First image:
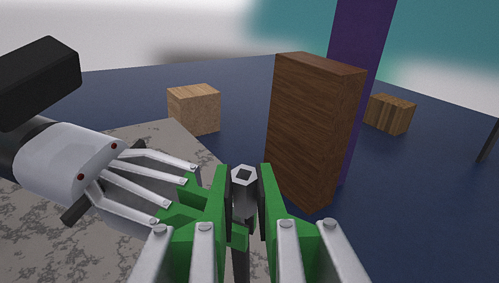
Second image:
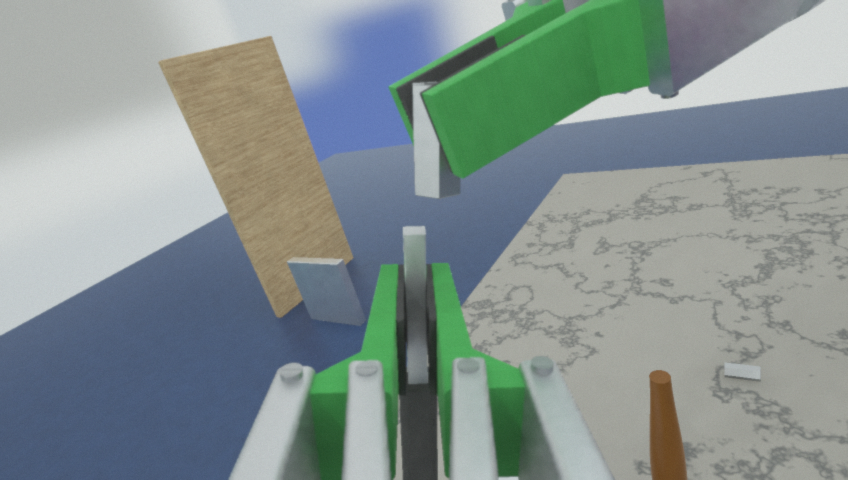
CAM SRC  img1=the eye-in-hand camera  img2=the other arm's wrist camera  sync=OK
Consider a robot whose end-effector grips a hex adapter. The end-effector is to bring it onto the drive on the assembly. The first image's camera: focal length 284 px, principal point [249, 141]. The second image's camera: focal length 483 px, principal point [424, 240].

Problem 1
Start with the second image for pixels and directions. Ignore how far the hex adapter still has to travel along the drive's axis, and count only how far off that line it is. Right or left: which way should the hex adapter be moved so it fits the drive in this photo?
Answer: left
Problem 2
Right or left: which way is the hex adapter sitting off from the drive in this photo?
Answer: right
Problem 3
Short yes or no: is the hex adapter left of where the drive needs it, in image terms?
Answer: No
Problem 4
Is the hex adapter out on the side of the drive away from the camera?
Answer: Yes
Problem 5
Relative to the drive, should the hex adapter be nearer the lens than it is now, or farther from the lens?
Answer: Nearer
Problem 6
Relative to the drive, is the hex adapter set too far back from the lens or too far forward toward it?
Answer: Too far back from the lens, 8.3 mm.
